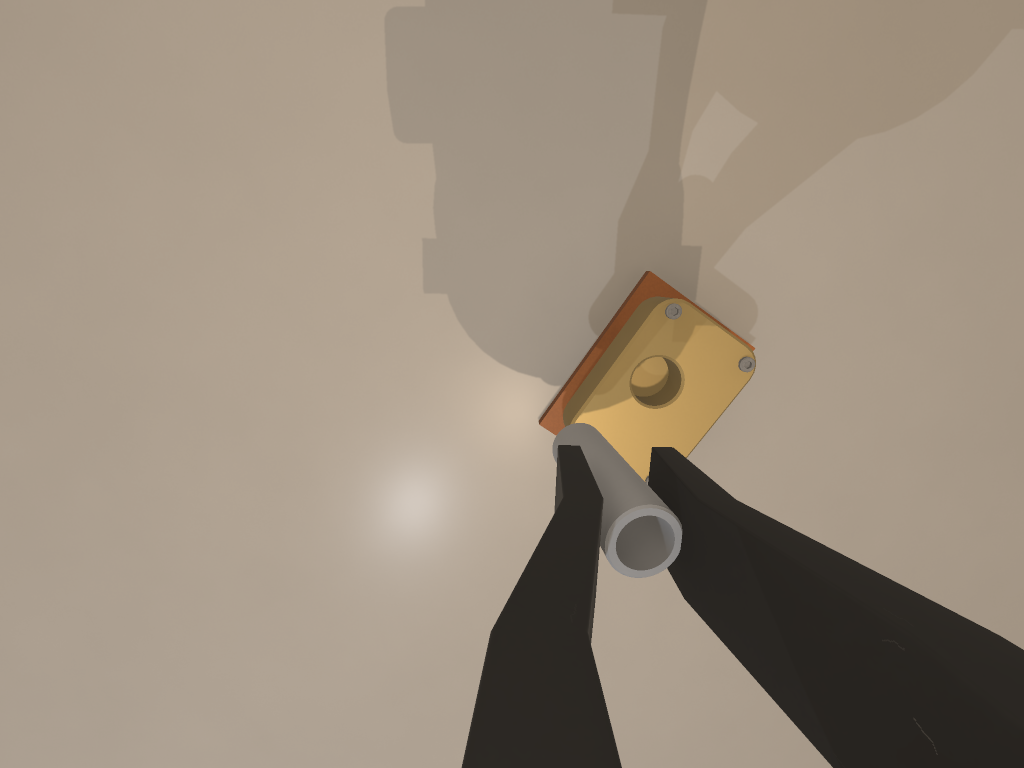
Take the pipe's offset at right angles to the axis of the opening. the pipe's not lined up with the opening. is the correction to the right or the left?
to the right
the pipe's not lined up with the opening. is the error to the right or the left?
to the left
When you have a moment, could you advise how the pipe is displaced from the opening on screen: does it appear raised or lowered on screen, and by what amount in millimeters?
Lowered, 14 mm
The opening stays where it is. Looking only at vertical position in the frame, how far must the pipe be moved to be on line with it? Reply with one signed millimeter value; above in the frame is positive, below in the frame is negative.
+14 mm
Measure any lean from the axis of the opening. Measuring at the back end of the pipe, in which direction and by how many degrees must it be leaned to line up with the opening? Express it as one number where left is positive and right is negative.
+6°
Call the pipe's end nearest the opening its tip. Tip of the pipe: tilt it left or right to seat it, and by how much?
Right by 6°
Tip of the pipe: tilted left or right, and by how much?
Left by 6°
